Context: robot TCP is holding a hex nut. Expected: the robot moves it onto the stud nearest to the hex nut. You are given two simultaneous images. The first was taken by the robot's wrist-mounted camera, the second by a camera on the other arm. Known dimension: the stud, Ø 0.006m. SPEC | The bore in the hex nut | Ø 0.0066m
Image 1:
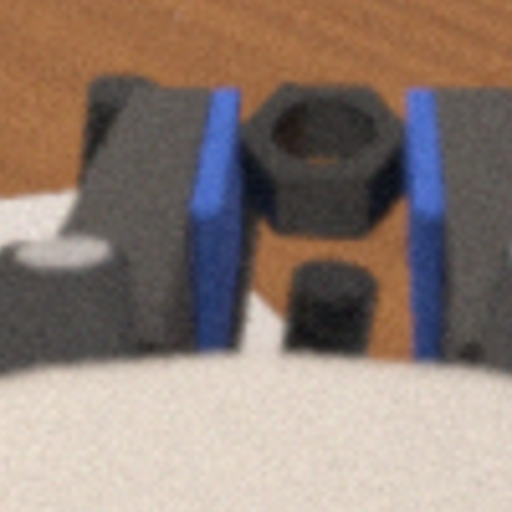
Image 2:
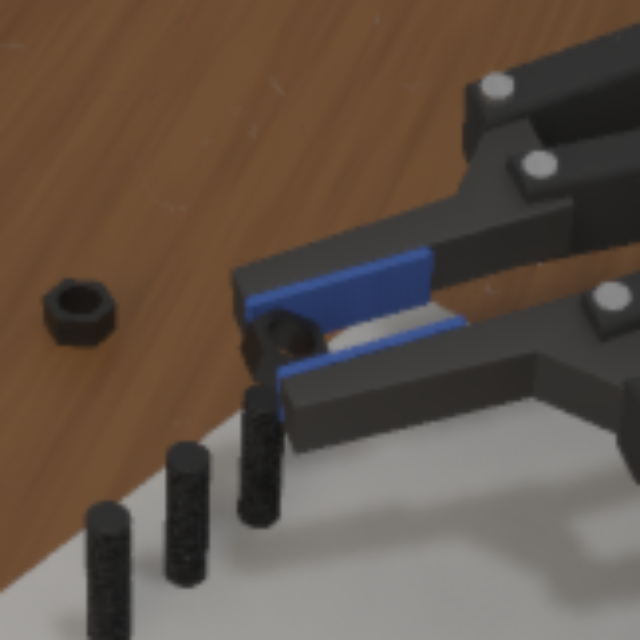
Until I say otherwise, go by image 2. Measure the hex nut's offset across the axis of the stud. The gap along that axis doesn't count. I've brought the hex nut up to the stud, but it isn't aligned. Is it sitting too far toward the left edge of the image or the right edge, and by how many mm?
The right edge, 1.5 mm

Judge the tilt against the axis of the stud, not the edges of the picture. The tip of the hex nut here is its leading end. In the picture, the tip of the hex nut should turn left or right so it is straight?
right

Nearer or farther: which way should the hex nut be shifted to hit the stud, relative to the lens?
Farther
